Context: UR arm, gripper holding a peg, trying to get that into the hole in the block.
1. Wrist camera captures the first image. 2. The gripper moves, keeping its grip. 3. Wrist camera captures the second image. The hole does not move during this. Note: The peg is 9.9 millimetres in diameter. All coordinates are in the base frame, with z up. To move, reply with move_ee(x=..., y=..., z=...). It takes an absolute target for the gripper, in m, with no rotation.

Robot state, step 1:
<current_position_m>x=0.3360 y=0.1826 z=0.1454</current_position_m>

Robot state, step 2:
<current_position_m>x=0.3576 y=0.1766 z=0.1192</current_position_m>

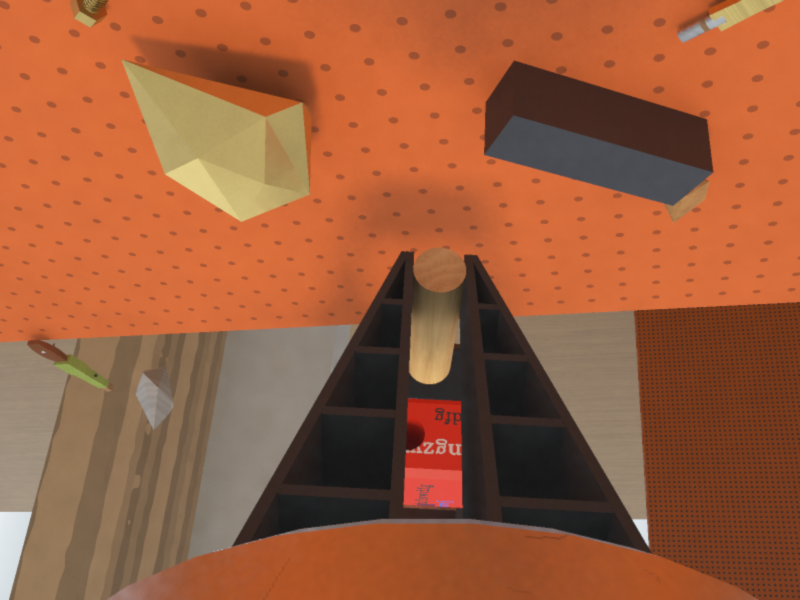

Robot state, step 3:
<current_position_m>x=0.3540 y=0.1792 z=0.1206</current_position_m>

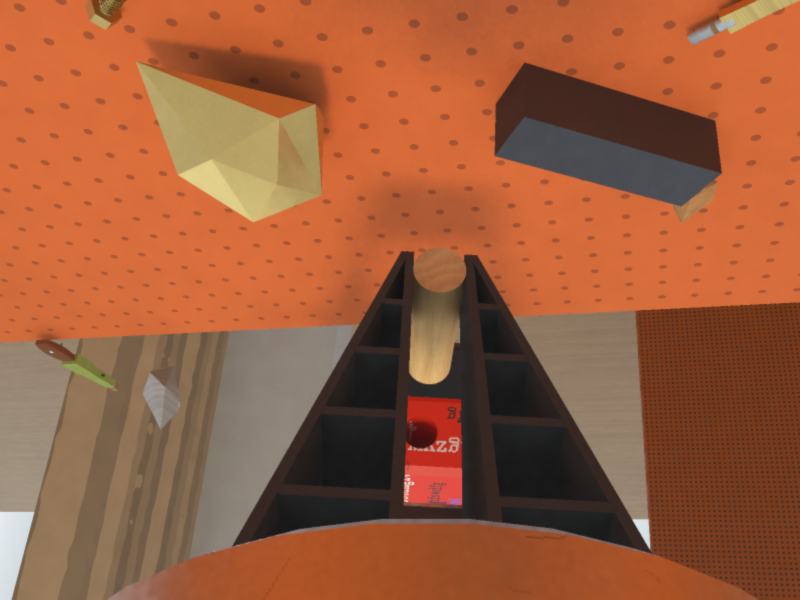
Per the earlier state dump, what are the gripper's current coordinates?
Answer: x=0.3540 y=0.1792 z=0.1206
